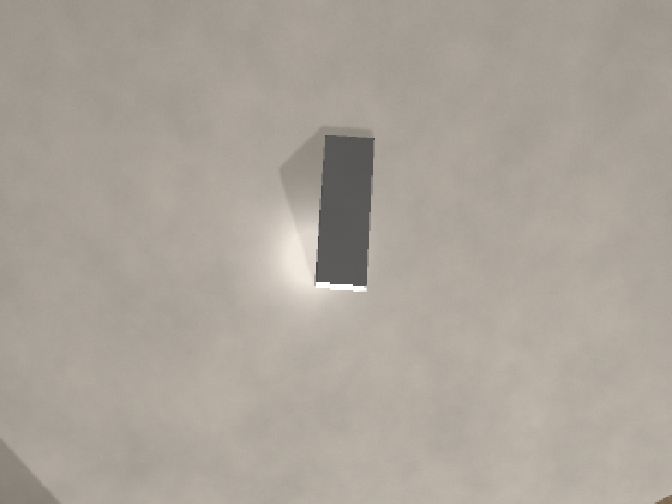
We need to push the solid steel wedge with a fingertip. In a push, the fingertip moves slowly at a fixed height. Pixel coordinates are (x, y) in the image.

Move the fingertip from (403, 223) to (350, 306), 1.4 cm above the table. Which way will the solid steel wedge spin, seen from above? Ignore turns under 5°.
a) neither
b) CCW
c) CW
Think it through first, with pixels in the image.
In the image, it goes mostly down.
The center of mass is at (342, 235).
The push's line passes right of the center of mass.
Pushing down, right of the center of mass, turns it clockwise.
Answer: c
